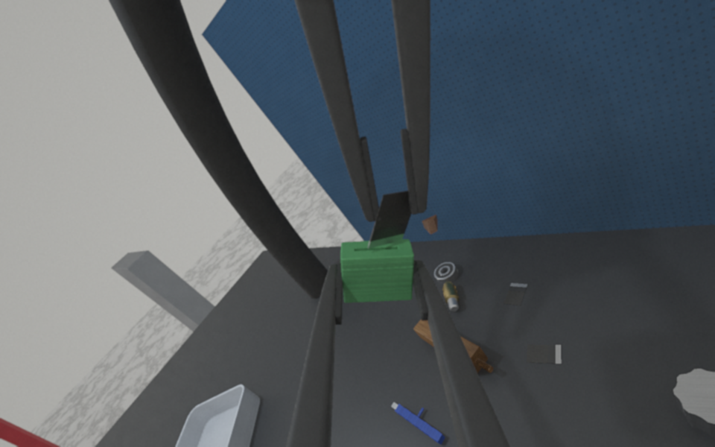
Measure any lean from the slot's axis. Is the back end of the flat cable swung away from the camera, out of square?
No
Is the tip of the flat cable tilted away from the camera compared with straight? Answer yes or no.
yes
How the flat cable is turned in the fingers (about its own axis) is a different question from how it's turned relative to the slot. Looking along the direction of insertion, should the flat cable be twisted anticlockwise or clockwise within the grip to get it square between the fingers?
clockwise
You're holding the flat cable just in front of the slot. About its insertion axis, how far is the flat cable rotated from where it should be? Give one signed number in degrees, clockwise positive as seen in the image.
-28.2°
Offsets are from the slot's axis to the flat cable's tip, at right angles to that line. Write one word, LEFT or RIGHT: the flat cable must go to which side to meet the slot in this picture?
LEFT
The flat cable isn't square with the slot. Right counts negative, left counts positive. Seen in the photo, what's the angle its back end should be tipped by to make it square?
14.0°
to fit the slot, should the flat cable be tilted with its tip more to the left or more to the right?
right
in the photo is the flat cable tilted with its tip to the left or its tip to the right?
left
